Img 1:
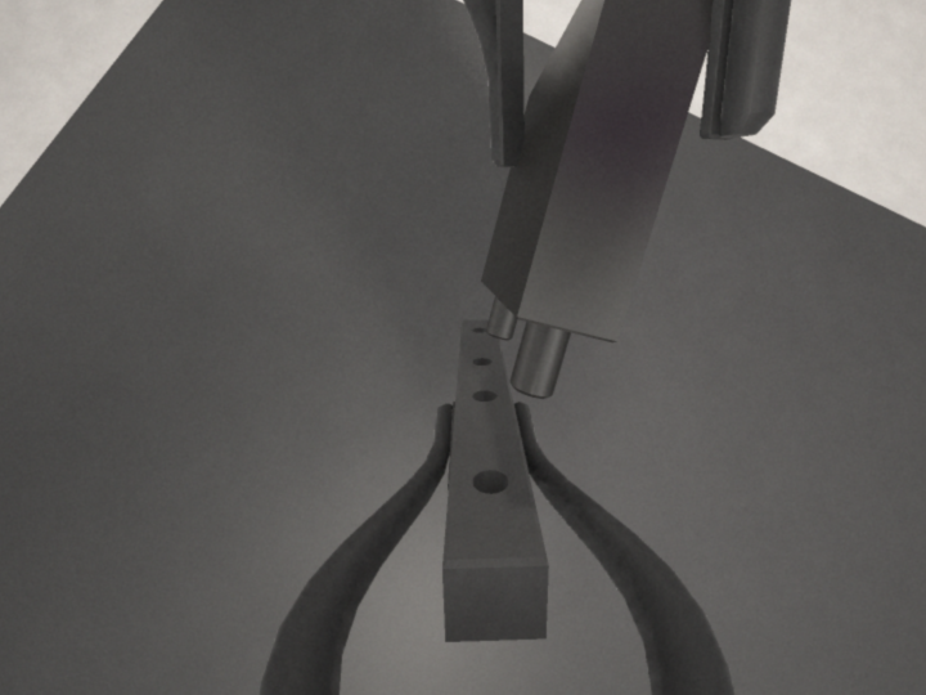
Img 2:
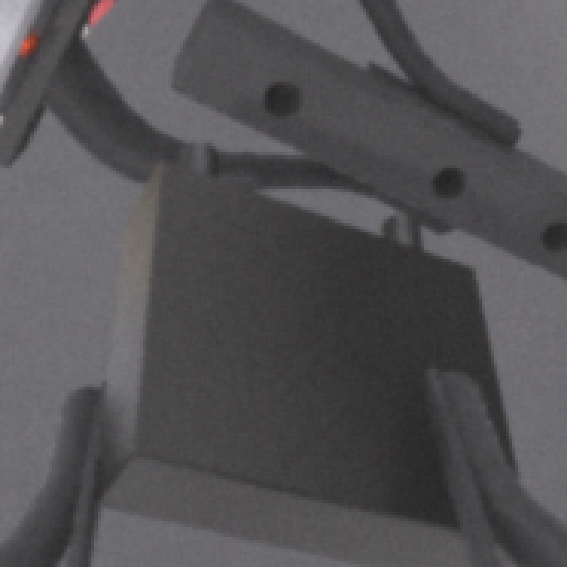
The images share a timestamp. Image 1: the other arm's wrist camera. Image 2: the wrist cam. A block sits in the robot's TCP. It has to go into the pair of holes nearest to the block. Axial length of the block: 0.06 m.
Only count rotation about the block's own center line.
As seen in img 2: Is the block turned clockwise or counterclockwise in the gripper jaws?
Clockwise
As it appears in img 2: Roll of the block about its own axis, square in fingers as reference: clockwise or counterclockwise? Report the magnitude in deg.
27° clockwise
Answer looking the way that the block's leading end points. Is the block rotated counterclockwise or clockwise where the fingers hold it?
Clockwise
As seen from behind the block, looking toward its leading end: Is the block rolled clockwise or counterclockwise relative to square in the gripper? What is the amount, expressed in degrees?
27° clockwise
